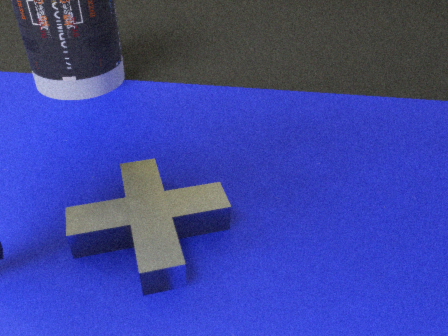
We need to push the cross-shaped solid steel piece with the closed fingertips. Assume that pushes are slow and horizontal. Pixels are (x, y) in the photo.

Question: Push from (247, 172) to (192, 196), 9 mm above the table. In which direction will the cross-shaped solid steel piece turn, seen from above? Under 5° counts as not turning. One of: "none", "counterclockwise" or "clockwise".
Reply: clockwise
